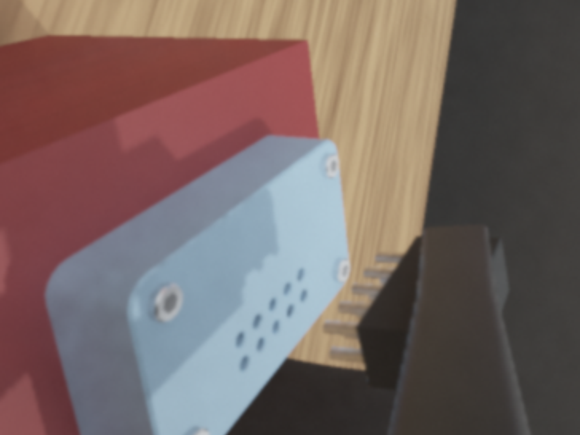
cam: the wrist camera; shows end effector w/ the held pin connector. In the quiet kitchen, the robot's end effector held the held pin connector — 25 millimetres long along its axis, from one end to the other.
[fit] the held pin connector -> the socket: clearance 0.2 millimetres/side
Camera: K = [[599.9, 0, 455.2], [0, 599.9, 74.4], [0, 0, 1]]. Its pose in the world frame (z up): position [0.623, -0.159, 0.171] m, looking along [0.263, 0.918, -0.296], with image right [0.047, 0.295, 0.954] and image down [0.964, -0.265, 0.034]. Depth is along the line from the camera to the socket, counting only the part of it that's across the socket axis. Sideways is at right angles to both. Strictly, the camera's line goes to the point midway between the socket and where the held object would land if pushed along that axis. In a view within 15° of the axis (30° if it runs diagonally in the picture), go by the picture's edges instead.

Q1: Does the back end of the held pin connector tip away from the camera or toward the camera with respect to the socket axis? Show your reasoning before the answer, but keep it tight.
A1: Leading end at (356, 301)
10 mm back along its center line: (407, 304)
If it were straight, that would be at (408, 309)
The difference has a component of 1.3 px toward the camera
At about 1.92 px/mm, that's 1.3 / 1.92 = 0.7 mm
Its back end leans asin(0.7 / 10) = 4° that way, so its leading end points away from the camera
Answer: toward

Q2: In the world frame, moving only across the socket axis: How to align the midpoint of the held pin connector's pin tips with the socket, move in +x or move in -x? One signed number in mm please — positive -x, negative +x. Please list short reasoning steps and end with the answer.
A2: Move down in the image ≈ 4.8 mm, along [0.76, -0.64, 0.00]
Move away from the camera ≈ 6.5 mm, along [0.64, 0.76, 0.00]
x: 4.8 × 0.76 + 6.5 × 0.64 = 7.8 mm
Answer: -7.8

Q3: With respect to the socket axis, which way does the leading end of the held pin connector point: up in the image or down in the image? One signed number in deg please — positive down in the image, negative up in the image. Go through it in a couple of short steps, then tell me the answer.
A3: Leading end at (356, 301)
10 mm back along its center line: (407, 304)
If it were straight, that would be at (408, 309)
The difference has a component of 4.9 px up in the image
At about 6.17 px/mm, that's 4.9 / 6.17 = 0.8 mm
Its back end leans asin(0.8 / 10) = 5° that way, so its leading end points down in the image
Answer: 5

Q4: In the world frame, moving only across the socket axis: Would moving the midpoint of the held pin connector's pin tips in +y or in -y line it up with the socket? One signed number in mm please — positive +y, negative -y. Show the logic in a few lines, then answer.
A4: Move down in the image ≈ 4.8 mm, along [0.76, -0.64, 0.00]
Move away from the camera ≈ 6.5 mm, along [0.64, 0.76, 0.00]
y: 4.8 × -0.64 + 6.5 × 0.76 = 1.9 mm
Answer: 1.9

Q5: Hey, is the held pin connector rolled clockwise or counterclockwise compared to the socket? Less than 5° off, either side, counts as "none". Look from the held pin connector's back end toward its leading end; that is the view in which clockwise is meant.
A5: none

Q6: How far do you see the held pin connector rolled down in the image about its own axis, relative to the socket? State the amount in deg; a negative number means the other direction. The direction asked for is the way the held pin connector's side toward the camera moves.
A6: 1

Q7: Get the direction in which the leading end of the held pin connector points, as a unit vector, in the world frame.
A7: [0.10, 0.00, -0.99]

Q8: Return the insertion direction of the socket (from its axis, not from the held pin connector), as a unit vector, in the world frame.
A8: [0.00, 0.00, -1.00]

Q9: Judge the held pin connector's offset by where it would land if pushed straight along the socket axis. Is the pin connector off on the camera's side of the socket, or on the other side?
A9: the camera's side

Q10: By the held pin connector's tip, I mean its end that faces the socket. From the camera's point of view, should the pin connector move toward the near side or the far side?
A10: Toward the far side.

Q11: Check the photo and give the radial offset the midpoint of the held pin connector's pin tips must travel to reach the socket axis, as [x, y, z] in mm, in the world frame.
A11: [7.9, 1.9, 0.0]
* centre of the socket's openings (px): (275, 315)
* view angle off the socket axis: 59°
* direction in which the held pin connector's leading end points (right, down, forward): [-0.94, 0.07, 0.32]
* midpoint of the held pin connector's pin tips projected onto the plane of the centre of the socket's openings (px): (264, 286)
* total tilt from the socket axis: 6°
